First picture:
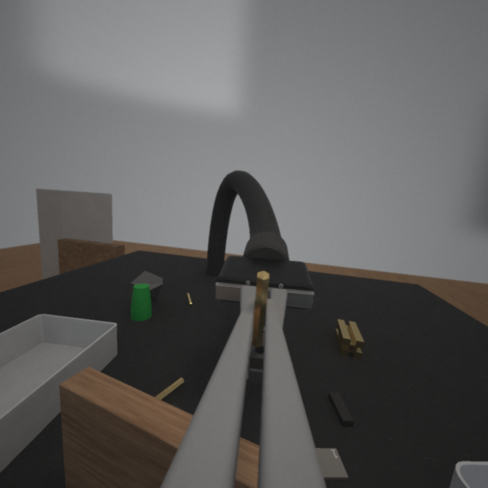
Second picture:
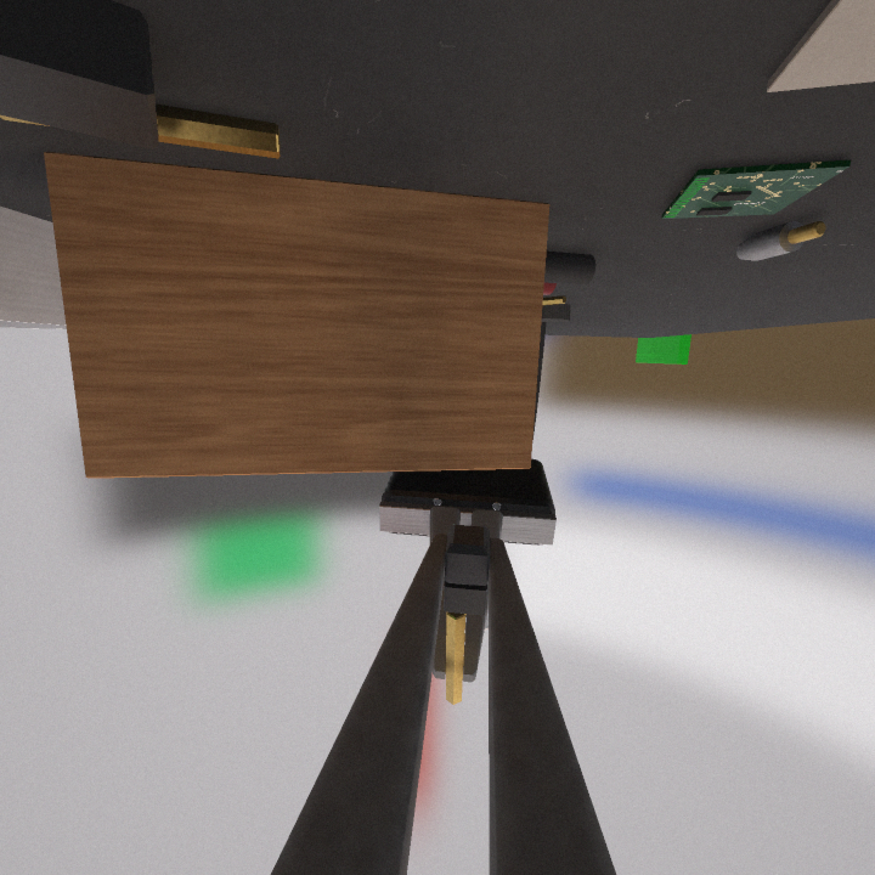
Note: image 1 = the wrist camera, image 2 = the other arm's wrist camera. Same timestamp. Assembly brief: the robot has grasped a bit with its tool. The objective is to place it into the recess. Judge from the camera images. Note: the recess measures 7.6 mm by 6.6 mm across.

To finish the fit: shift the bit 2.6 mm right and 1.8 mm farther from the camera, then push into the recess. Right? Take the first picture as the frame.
No. Swing the bit's rear end 12° farther from the camera, pivoting on its tip. Then make that move, and push it straight in.
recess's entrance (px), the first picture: (260, 349)
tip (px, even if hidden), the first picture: (256, 343)
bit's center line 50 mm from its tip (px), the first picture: (262, 284)
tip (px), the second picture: (456, 609)
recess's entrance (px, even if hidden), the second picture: (465, 598)
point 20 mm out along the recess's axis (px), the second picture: (462, 645)
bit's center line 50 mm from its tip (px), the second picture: (454, 687)
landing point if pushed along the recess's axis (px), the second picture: (457, 593)
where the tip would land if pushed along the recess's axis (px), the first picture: (256, 350)
